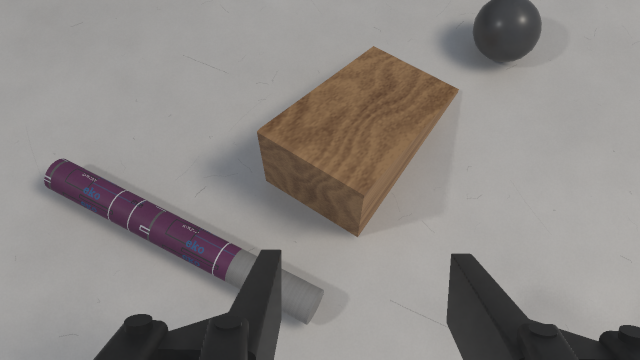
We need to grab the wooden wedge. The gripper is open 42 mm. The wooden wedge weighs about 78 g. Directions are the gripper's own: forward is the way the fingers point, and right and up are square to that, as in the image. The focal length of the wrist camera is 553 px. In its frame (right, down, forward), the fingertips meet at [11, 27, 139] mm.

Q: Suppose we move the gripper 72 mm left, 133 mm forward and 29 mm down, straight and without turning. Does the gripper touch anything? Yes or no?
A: Yes

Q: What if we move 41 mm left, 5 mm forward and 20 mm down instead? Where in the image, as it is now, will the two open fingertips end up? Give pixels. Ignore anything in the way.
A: [131, 342] and [287, 346]

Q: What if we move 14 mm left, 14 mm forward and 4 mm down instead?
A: [237, 277] and [387, 280]

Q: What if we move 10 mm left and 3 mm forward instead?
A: [242, 279] and [405, 282]
